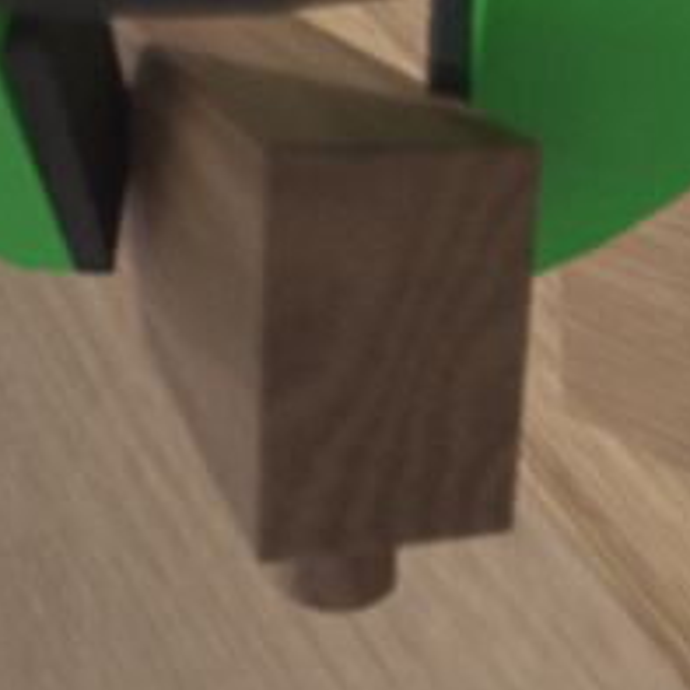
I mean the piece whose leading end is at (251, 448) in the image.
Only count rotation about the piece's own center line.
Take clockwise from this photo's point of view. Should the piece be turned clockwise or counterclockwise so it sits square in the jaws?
Clockwise

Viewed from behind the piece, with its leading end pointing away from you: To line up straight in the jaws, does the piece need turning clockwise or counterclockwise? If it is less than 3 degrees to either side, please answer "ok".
Clockwise
